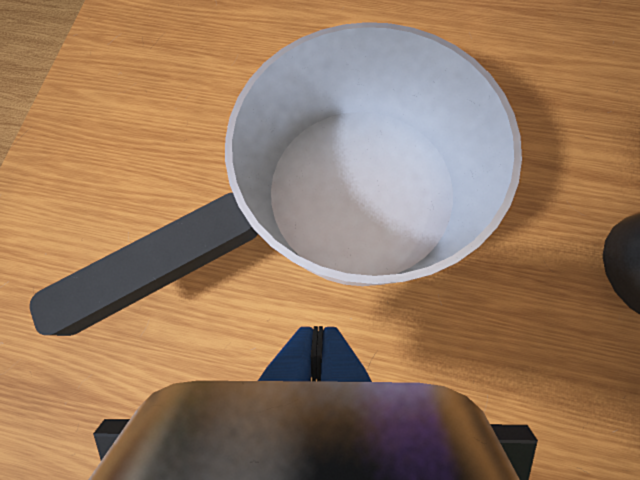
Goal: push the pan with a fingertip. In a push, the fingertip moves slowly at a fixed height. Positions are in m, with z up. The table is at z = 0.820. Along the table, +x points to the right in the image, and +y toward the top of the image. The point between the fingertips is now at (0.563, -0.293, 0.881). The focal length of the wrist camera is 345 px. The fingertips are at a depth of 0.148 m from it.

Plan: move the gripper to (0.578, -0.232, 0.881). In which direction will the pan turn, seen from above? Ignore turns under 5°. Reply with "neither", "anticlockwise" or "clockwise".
neither
